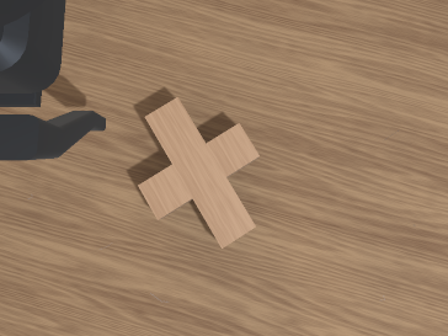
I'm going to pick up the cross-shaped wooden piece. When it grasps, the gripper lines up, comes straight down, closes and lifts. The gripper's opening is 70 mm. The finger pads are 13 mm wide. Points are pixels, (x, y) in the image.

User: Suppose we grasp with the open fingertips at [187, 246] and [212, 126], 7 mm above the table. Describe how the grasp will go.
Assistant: It's held firmly, and lifts cleanly.
